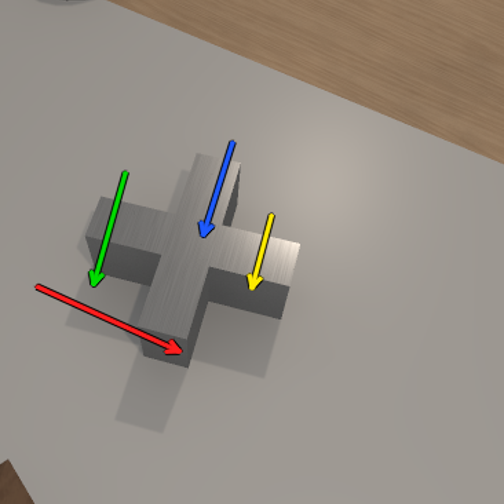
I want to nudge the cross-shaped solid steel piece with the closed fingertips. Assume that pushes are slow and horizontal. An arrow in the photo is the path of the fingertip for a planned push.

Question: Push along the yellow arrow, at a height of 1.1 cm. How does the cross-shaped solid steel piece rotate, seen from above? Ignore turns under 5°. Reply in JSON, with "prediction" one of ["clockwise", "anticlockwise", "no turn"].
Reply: {"prediction": "clockwise"}

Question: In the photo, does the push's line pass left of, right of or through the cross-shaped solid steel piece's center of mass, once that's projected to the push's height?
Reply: Right of it

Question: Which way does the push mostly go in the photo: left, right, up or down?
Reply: down
